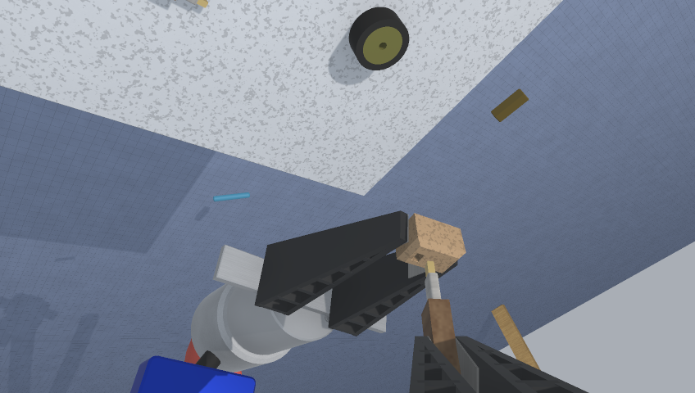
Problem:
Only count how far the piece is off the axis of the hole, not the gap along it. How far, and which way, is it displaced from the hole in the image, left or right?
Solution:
4.3 mm right
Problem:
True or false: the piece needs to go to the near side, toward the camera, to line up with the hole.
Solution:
False
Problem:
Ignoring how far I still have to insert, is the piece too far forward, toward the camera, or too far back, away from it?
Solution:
It's too far forward.
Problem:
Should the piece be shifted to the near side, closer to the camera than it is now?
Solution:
No
